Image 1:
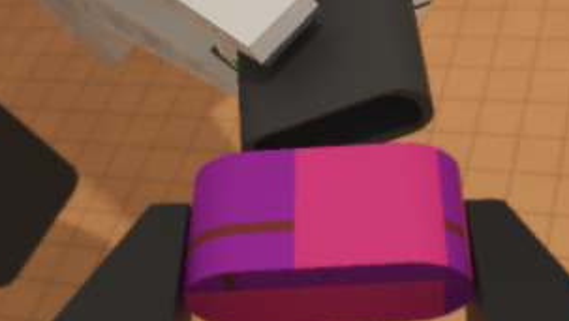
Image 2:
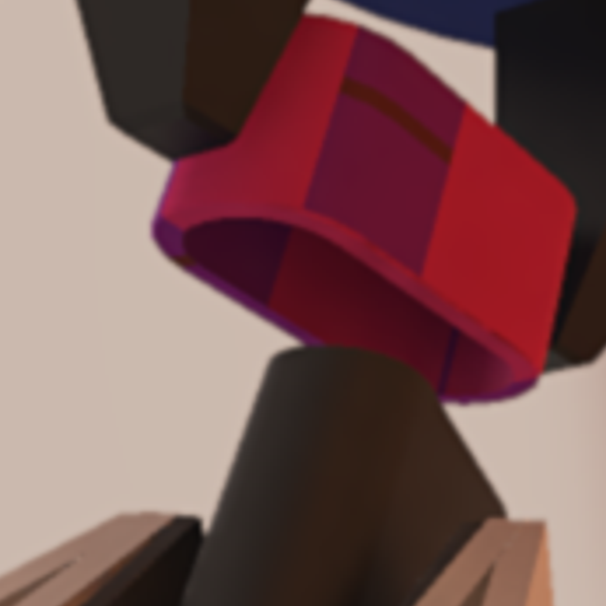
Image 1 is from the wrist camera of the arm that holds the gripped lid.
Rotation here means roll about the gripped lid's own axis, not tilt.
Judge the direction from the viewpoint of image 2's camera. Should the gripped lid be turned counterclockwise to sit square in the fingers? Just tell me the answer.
Yes
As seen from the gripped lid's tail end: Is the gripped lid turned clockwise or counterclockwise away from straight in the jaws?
Counterclockwise
